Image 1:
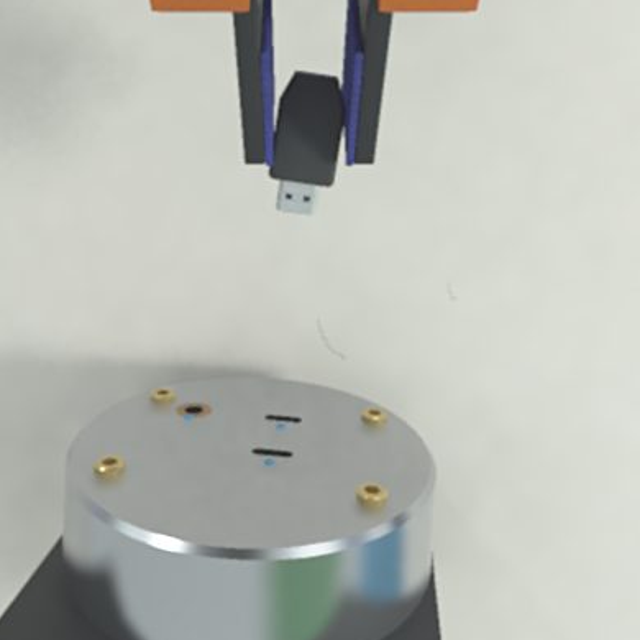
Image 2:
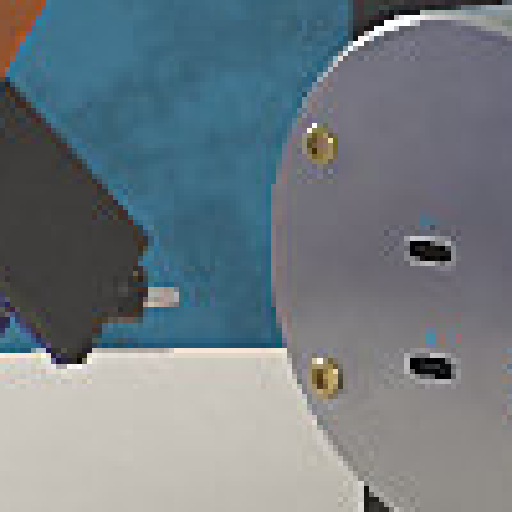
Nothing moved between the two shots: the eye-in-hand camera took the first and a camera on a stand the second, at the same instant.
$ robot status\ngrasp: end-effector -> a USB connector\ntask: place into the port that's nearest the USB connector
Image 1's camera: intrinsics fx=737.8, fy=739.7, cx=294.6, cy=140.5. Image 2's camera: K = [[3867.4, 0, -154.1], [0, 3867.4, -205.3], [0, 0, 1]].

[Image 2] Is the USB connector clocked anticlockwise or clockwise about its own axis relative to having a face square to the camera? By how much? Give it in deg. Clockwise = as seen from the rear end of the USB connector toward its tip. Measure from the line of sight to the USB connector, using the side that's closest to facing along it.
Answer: Unclear from this view: probably between 11 degrees clockwise and 18 degrees anticlockwise. A closer look or another angle would help.
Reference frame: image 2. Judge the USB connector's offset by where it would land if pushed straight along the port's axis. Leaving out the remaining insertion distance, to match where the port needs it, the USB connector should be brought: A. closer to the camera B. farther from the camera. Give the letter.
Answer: A
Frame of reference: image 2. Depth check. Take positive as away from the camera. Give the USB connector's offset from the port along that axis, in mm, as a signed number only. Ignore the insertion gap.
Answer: +2
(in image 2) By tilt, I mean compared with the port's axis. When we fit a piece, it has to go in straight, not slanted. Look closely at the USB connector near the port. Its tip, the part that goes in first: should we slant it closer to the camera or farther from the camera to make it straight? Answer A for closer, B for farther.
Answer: B
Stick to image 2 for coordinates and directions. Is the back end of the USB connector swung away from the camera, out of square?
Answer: Yes
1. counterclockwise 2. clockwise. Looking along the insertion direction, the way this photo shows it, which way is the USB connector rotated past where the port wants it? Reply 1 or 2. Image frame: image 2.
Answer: 1
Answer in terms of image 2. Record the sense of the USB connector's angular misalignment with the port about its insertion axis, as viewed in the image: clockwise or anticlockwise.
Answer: anticlockwise
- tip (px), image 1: (295, 211)
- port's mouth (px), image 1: (272, 453)
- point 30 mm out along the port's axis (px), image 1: (279, 309)
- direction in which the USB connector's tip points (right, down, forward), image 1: [-0.15, 0.96, 0.22]
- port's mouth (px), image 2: (429, 251)
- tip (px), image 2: (162, 296)
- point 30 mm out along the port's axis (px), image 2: (280, 275)
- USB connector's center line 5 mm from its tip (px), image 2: (132, 295)
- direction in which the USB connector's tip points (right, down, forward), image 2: [0.85, 0.12, 0.52]
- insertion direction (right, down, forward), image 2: [0.78, -0.04, 0.62]
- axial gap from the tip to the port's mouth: 50 mm
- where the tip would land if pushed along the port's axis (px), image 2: (417, 254)
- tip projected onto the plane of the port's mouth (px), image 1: (284, 452)
